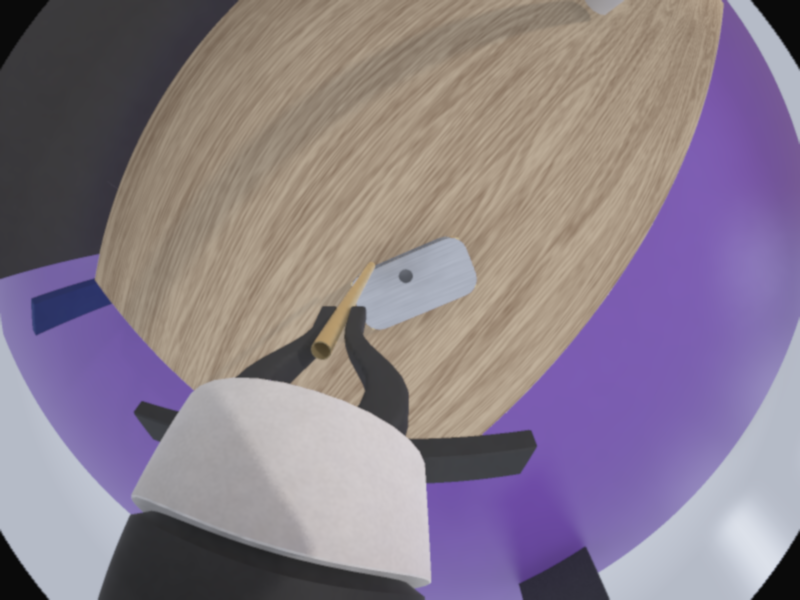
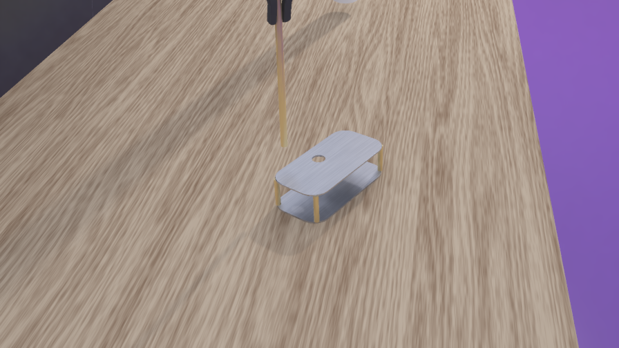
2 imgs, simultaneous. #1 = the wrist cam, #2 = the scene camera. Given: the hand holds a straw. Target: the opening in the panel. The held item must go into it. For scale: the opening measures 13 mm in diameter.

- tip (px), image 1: [371, 265]
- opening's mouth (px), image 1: [405, 276]
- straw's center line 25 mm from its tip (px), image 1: [368, 271]
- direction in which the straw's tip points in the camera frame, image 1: [0.00, -0.28, 0.96]
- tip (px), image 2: [284, 145]
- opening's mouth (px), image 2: [318, 158]
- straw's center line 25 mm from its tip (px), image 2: [283, 122]
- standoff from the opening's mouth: 18 mm
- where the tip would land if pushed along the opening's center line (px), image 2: [285, 161]
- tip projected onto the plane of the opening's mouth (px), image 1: [373, 263]
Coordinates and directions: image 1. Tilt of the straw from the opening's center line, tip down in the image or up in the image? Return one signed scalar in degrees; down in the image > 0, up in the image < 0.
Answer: -1
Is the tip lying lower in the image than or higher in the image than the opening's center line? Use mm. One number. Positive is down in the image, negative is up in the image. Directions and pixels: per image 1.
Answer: -12
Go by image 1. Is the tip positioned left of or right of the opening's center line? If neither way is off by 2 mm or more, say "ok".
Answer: left
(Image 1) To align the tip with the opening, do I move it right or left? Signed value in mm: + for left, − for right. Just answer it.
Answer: -29
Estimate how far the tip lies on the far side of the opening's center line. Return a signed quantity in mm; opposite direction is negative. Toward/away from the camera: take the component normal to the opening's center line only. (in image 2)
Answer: -2
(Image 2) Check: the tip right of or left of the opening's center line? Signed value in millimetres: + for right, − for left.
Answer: -32
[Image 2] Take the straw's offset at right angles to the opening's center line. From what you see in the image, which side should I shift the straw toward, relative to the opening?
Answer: The right
